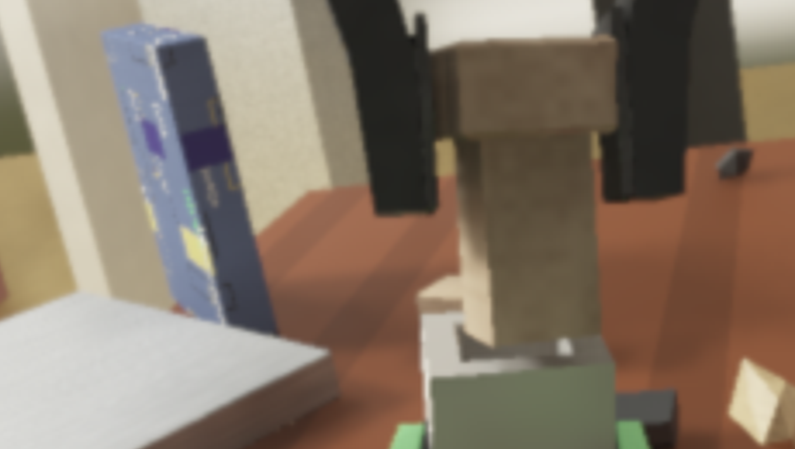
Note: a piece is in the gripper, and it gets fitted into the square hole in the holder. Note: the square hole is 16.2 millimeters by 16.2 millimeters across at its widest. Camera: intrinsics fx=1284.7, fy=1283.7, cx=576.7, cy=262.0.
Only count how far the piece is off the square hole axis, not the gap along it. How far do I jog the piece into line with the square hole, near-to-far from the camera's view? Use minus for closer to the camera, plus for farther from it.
+7.5 mm
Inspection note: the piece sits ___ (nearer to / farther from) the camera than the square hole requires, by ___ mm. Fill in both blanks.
Nearer to, 7.5 mm
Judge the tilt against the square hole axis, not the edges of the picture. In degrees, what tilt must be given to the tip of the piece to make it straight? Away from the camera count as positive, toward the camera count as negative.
+11°
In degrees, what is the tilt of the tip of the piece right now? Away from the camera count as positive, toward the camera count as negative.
-11°
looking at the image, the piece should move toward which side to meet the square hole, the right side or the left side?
the left side
